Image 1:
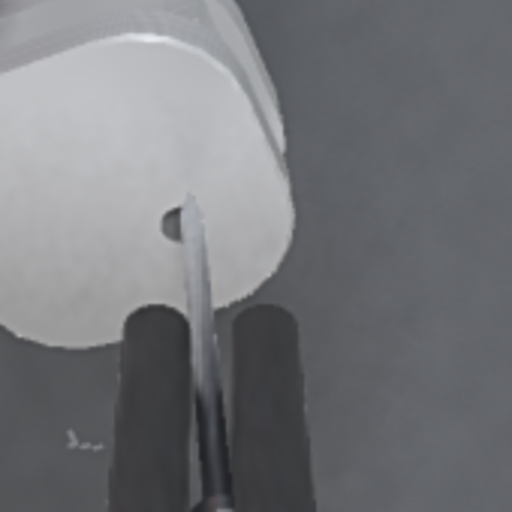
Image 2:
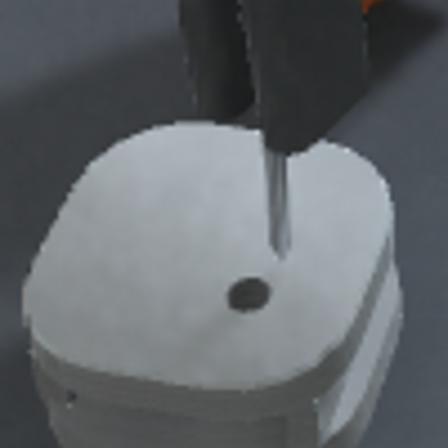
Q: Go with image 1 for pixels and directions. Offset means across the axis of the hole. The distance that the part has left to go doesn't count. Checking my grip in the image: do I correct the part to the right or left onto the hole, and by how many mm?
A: Left, 0.6 mm
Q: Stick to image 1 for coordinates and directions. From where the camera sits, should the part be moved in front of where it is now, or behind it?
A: behind
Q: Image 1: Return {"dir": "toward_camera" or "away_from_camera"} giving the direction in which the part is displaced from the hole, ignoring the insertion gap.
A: {"dir": "toward_camera"}
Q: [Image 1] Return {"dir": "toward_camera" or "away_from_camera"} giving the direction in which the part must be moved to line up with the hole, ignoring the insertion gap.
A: {"dir": "away_from_camera"}
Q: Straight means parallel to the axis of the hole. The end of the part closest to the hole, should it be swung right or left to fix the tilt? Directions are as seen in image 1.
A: It should be swung right.
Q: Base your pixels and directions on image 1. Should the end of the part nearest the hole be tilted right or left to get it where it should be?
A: right
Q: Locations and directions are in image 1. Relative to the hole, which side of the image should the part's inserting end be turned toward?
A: Right
